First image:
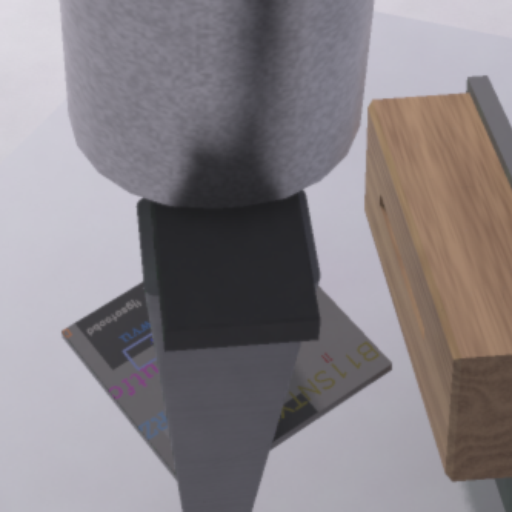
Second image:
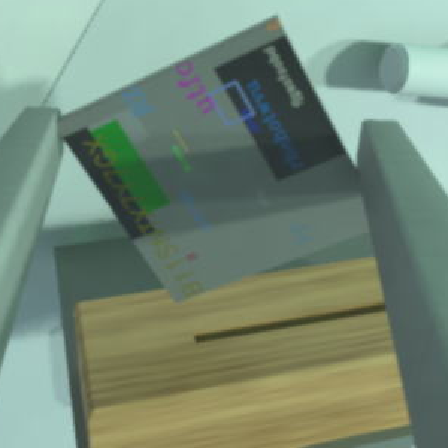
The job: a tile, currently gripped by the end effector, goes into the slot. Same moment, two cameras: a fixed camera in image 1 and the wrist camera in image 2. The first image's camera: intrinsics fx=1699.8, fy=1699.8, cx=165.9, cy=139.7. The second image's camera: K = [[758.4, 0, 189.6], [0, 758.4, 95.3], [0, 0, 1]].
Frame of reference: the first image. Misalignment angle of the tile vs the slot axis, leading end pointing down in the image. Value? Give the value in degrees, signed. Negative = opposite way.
-26
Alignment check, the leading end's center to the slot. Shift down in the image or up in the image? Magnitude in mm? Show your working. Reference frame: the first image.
Leading end at (320, 289), slot at (400, 263)
Gap along the axis ≈ 19.3 mm
Pushed straight in, it lands at (407, 283)
Its miss has a component of 20.1 px down in the image
Scale that way ≈ 4.55 px/mm
Offset = 20.1 / 4.55 = 4.4 mm
=> 4.4 mm up
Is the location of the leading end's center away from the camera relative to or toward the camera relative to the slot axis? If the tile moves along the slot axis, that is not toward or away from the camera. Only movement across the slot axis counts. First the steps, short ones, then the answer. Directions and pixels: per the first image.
The first image: leading end at (320, 289), slot at (400, 263)
The second image: leading end at (276, 262), slot at (299, 319)
Let g be the gap along the axis, d the offset away from the first image's camera, and s the offset downward in the first image
s ≈ 4.4 mm
In the first image it looks 17.9 mm out along the axis: 0.98 g + 0.18 d = 17.9
In the second image it looks 10.9 mm out along the axis: 0.69 g + 0.65 d + 0.32 s = 10.9
Solving: g = 19.4 mm, d = -5.9 mm
=> Toward
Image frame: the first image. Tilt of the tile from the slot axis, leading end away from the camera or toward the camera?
Away
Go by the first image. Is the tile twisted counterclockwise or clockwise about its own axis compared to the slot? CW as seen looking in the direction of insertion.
Clockwise
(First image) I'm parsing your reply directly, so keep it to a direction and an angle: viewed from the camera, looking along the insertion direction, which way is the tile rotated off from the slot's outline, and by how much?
clockwise 16°
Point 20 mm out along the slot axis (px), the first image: (311, 270)
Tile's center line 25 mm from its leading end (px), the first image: (227, 348)
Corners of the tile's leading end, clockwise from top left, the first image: (252, 215), (392, 363), (392, 369), (253, 221)
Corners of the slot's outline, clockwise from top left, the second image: (192, 331), (395, 297), (402, 308), (195, 343)
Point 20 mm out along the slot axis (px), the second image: (307, 255)
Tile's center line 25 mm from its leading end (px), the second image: (223, 175)
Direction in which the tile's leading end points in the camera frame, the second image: [0.47, 0.80, 0.37]
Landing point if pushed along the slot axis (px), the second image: (269, 325)
